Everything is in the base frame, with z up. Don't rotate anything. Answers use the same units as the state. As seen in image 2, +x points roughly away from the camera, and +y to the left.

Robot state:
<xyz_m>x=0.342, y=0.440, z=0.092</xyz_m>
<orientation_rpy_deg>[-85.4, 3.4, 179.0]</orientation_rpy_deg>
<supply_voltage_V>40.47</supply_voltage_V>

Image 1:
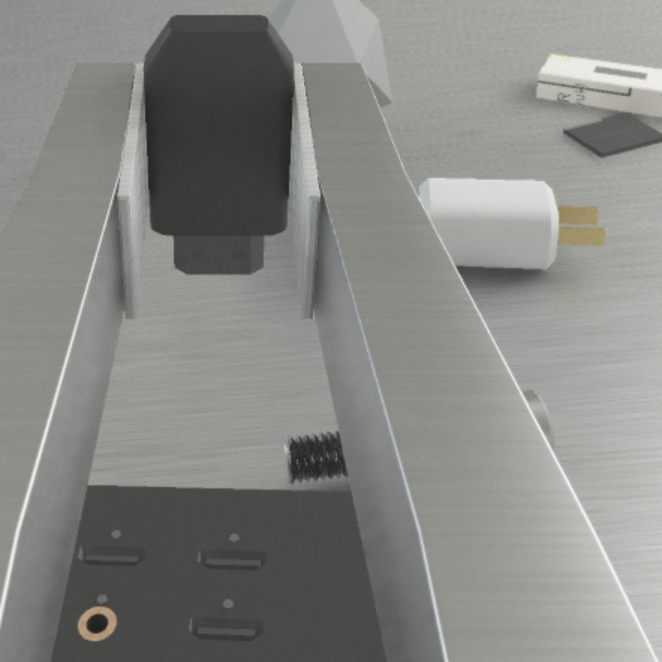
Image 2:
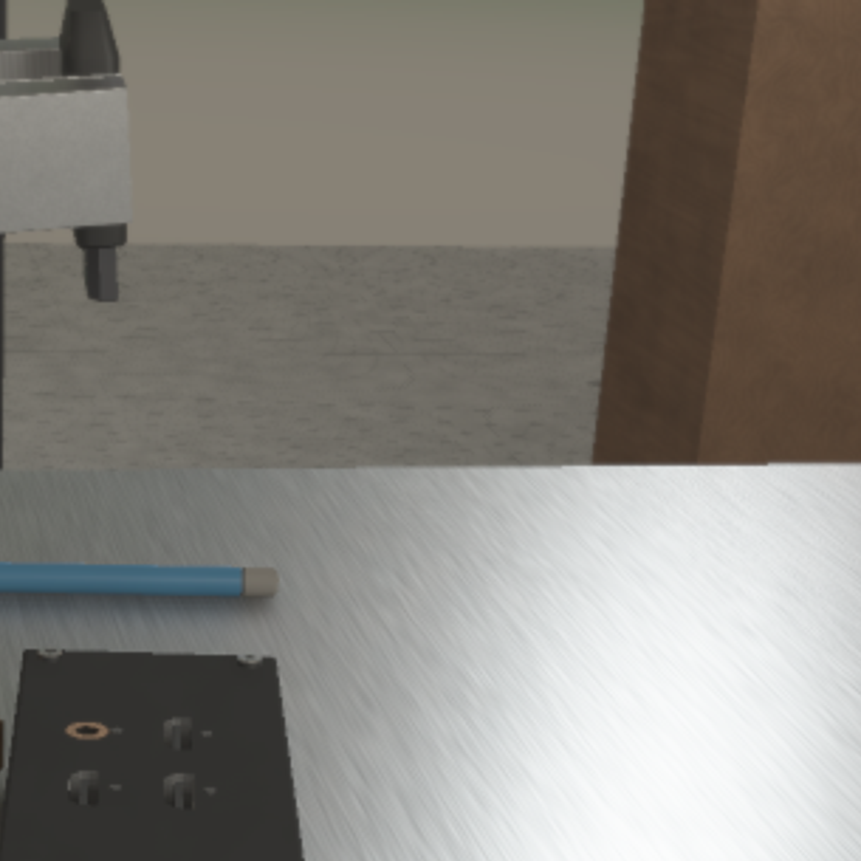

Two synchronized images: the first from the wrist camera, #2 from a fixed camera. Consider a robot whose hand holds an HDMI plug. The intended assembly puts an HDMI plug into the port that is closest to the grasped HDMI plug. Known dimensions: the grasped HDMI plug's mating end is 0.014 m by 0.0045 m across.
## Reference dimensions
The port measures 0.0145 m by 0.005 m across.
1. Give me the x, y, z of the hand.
x=0.342, y=0.440, z=0.092
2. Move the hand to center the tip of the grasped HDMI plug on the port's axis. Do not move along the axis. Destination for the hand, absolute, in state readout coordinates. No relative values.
x=0.346, y=0.440, z=0.092
